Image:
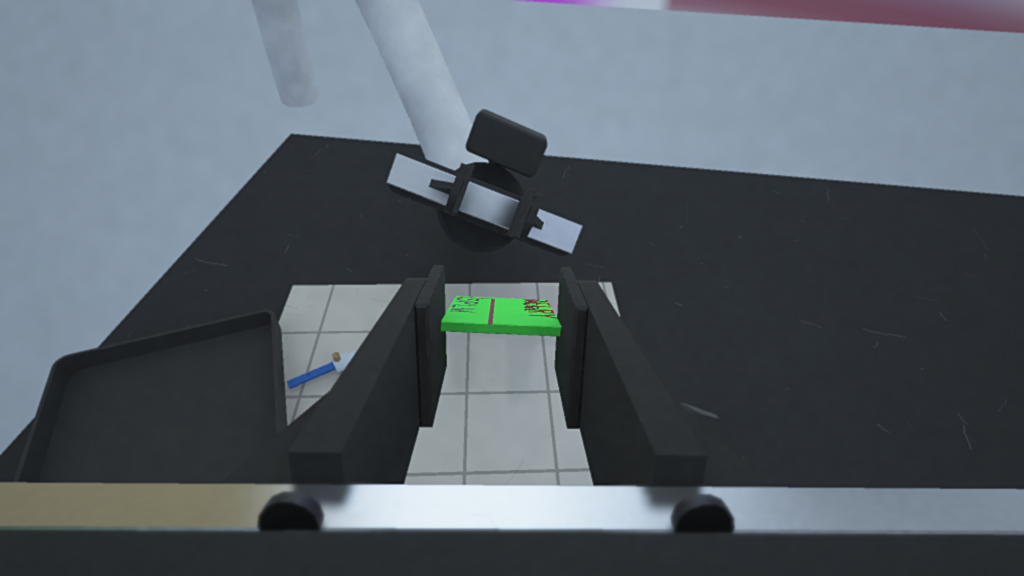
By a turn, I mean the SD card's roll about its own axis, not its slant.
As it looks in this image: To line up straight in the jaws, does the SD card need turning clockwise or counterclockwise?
Counterclockwise

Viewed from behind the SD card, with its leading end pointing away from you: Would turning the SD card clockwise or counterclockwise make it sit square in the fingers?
Counterclockwise

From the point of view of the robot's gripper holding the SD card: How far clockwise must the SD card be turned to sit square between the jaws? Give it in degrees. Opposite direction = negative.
-1.9

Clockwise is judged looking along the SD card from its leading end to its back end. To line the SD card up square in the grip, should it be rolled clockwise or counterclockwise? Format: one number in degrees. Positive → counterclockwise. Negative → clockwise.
-1.9
